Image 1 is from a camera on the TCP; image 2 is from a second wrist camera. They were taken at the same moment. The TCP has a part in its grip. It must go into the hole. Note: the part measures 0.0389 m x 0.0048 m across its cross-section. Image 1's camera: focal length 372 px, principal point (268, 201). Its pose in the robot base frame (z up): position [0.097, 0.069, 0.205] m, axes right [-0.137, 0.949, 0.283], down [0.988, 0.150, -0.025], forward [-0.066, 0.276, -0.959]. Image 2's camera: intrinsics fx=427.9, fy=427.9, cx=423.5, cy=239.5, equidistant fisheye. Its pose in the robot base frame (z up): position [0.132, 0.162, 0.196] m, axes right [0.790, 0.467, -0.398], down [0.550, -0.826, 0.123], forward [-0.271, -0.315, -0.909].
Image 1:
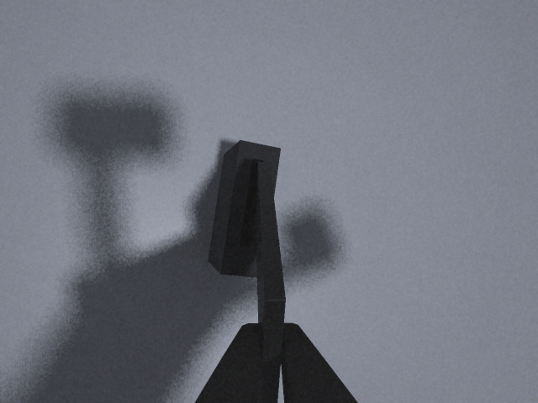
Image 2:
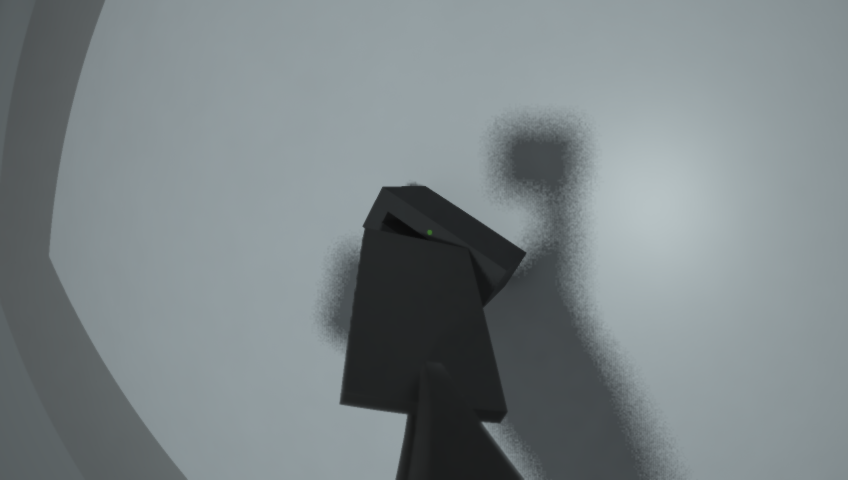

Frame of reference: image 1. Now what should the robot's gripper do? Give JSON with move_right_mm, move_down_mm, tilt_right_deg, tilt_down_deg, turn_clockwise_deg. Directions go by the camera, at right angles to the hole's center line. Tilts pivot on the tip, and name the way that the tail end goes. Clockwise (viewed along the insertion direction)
{"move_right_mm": -2.0, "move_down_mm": -0.7, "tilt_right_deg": 11, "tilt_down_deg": -32, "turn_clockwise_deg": 12}
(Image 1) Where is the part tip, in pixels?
(262, 204)
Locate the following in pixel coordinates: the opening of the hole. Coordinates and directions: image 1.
(251, 202)
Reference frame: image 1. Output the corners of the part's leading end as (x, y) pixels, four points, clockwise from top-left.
(257, 161), (269, 161), (266, 241), (256, 241)
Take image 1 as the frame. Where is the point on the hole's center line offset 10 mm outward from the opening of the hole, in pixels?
(257, 202)
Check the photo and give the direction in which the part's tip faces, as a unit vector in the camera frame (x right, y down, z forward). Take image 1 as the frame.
[-0.05, -0.50, 0.86]
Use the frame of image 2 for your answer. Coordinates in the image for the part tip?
(415, 243)
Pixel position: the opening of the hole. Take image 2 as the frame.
(423, 243)
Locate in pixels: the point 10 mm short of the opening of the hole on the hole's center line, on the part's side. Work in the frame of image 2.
(412, 247)
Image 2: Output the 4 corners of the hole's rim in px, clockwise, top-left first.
(387, 211), (467, 266), (461, 278), (382, 222)
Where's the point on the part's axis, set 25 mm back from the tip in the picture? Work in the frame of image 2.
(418, 283)
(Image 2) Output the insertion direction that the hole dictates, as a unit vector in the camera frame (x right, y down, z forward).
[0.40, -0.12, 0.91]
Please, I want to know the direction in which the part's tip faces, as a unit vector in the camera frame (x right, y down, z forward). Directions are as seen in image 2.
[-0.05, -0.50, 0.86]
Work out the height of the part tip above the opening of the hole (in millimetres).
10.5 mm
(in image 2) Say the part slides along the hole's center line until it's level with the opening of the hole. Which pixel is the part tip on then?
(426, 239)
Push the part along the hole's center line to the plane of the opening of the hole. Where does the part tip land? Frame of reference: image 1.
(256, 204)
